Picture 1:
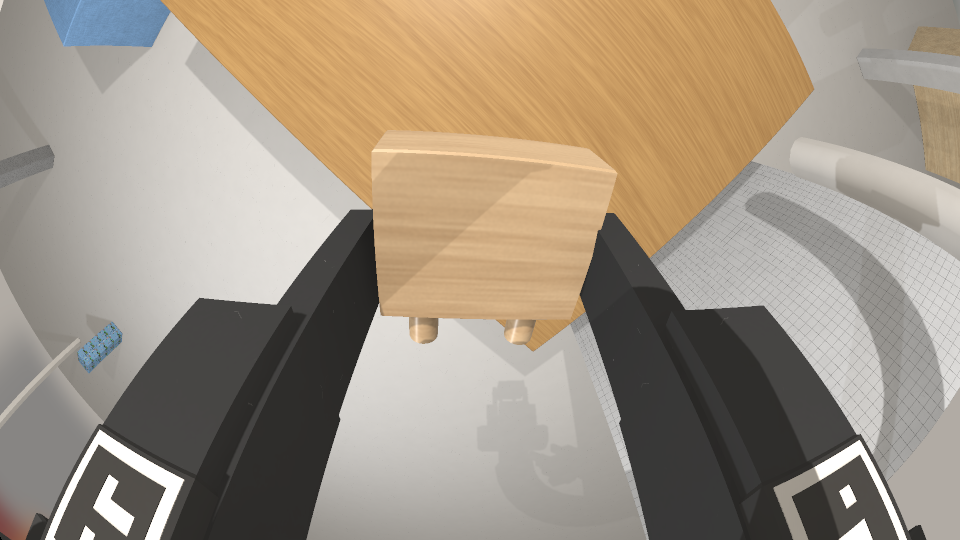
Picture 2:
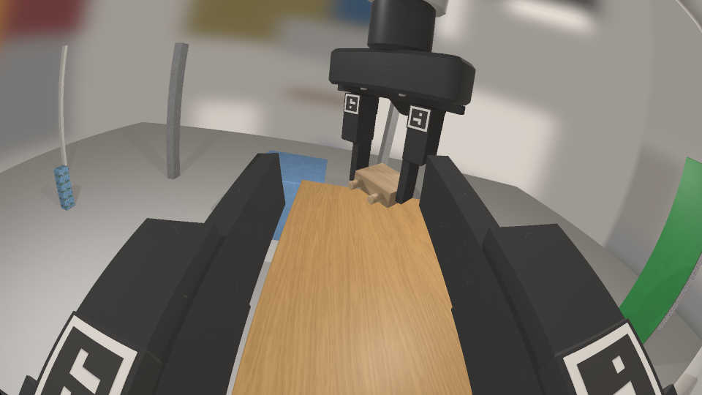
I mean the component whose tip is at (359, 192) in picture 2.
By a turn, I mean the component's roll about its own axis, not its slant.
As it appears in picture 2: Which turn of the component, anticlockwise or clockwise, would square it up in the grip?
anticlockwise

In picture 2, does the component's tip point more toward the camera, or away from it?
toward

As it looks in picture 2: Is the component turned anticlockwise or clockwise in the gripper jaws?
clockwise

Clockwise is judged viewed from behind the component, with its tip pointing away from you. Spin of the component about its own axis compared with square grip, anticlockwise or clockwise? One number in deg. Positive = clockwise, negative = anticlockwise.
-6

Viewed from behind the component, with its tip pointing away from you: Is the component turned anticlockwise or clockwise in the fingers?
anticlockwise
